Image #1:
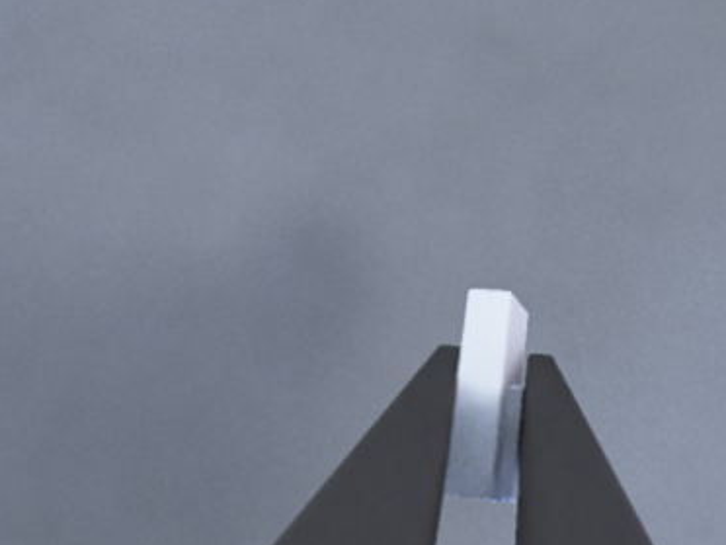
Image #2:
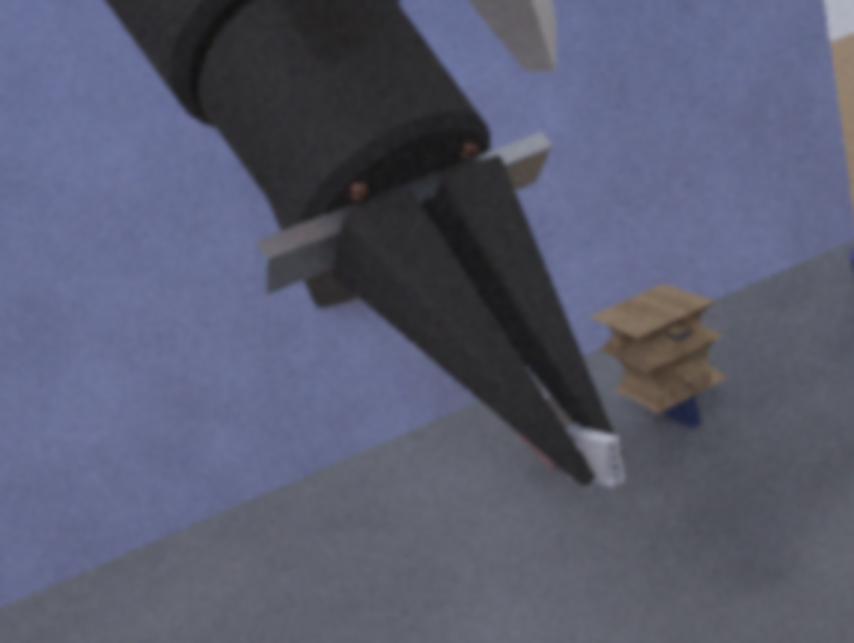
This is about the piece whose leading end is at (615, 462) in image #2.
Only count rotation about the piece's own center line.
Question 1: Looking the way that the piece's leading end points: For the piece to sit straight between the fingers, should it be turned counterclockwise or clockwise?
Clockwise
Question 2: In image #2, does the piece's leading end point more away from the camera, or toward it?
Toward
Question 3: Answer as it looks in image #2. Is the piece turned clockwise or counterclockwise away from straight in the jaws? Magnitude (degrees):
Clockwise, 10.7°
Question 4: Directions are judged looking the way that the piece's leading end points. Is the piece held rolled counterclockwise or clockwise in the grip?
Counterclockwise
